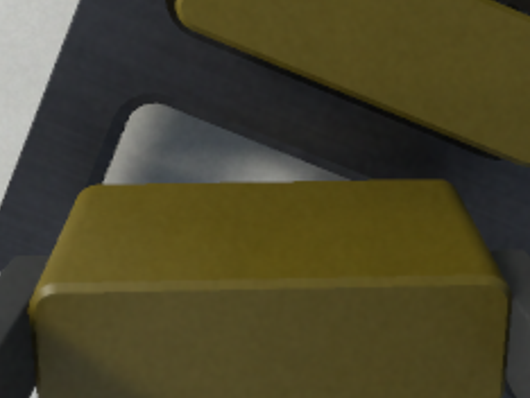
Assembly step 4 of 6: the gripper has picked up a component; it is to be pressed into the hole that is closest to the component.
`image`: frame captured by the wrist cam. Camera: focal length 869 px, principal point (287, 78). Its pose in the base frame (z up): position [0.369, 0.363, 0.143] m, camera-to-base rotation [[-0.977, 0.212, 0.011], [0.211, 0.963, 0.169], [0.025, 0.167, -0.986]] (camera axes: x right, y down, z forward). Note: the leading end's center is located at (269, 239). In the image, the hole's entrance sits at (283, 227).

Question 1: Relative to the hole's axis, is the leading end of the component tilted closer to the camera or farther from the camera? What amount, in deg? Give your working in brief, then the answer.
Leading end at (269, 239)
20 mm back along its center line: (271, 314)
If it were straight, that would be at (270, 295)
The difference has a component of 19.8 px farther from the camera
At about 7.5 px/mm, that's 19.8 / 7.5 = 2.6 mm
Its rear end leans asin(2.6 / 20) = 7° that way, so its leading end points closer to the camera
Answer: closer, 7°

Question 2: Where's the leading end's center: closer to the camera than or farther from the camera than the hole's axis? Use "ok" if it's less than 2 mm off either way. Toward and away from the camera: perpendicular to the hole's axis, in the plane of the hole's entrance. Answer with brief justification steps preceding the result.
Leading end at (269, 239), hole at (283, 227)
Gap along the axis ≈ 8.2 mm
Pushed straight in, it lands at (268, 221)
Its miss has a component of 7.2 px closer to the camera
Scale that way ≈ 6.08 px/mm
Offset = 7.2 / 6.08 = 1.2 mm
Answer: ok

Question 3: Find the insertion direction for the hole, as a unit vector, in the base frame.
[0.00, 0.00, -1.00]

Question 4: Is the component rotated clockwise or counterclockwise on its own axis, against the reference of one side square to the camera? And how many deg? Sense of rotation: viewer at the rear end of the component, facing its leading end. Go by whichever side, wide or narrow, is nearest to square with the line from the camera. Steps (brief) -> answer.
Across its leading end, its midline runs from (84, 242) to (450, 236)
Square to the camera, that would run from (85, 246) to (451, 231)
So it's rolled about 1° clockwise
Answer: clockwise, 1°

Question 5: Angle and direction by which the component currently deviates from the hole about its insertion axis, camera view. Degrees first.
23° counterclockwise

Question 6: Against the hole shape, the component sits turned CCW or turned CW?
CCW

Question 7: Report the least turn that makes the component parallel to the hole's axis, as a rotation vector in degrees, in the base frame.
[8, -1, 0]

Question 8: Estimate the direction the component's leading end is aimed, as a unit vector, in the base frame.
[-0.02, -0.13, -0.99]
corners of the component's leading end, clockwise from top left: (80, 187), (454, 181), (447, 288), (88, 295)
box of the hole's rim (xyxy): [96, 108, 467, 340]
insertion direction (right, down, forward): [-0.03, -0.17, 0.99]
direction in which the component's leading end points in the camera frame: [-0.04, -0.30, 0.95]
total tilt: 8°
